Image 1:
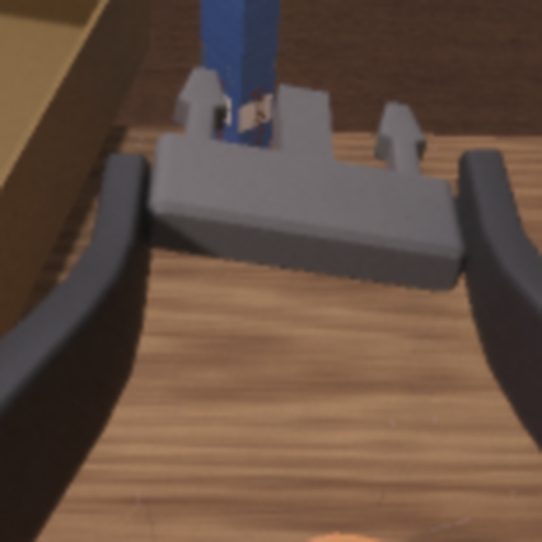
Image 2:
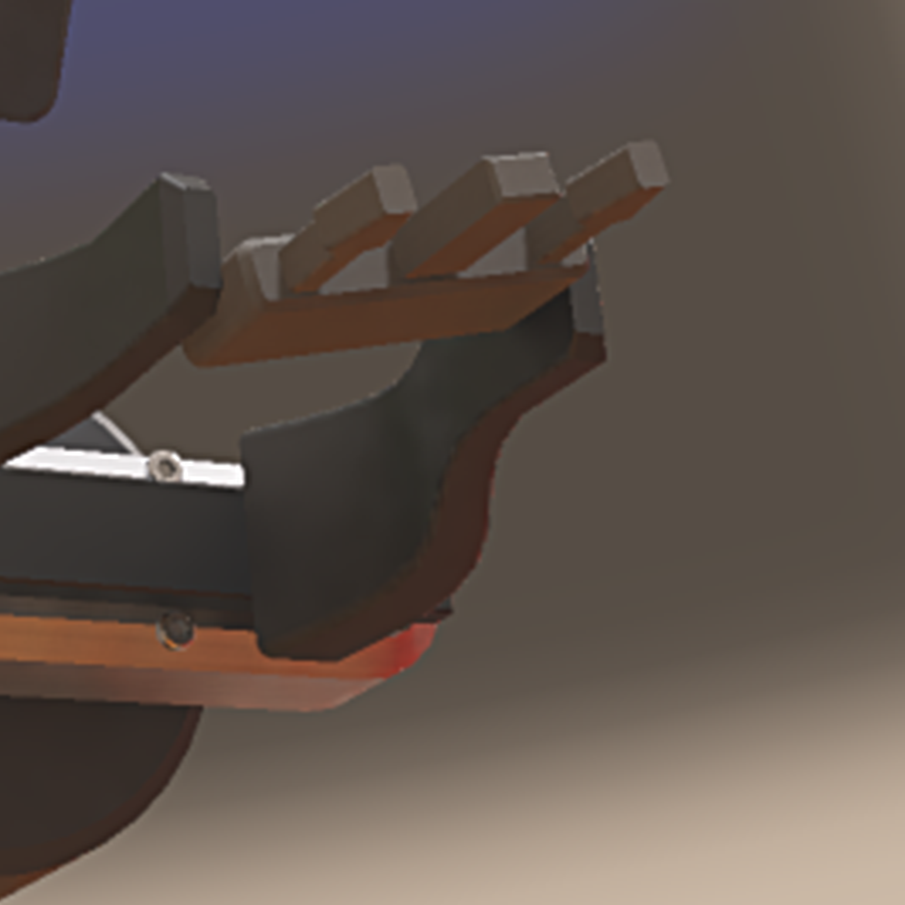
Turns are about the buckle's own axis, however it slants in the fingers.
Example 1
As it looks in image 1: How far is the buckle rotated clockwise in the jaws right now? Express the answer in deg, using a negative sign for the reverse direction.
13

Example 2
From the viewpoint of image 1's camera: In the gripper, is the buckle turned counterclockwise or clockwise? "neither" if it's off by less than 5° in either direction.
Clockwise

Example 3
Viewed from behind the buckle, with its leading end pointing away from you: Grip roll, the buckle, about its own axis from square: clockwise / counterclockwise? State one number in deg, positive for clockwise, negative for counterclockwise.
13

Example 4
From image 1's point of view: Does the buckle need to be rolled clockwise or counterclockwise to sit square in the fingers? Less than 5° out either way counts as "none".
Counterclockwise

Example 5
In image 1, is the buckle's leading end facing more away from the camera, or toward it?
Away
